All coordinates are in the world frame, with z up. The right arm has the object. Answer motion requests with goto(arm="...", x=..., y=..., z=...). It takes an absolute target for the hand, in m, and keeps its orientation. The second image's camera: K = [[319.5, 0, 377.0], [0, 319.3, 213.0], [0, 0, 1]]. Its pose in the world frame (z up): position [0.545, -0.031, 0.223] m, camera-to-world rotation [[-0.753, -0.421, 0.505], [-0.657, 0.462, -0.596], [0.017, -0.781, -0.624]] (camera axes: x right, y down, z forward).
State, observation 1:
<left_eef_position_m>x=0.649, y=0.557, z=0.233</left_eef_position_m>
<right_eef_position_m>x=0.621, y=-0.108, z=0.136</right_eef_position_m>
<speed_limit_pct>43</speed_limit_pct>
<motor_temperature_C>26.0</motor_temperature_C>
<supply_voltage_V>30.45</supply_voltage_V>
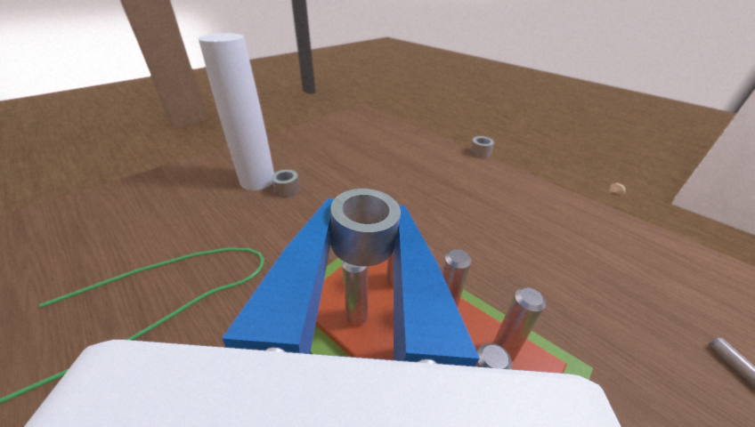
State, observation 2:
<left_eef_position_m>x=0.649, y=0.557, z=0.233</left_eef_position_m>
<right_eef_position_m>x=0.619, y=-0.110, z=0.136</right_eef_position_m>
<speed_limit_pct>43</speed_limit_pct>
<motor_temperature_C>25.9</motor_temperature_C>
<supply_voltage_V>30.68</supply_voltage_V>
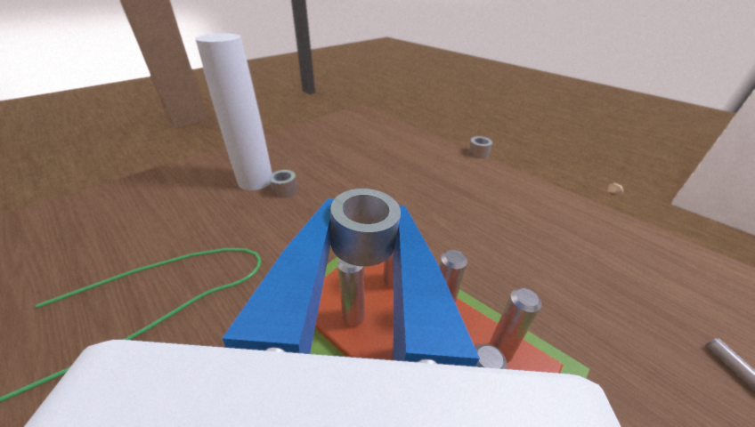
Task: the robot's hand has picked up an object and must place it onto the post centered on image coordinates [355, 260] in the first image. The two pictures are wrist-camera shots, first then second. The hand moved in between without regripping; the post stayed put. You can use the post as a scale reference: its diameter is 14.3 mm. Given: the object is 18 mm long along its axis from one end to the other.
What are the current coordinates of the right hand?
x=0.619, y=-0.110, z=0.136

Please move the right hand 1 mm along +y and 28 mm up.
goto(arm="right", x=0.619, y=-0.109, z=0.164)
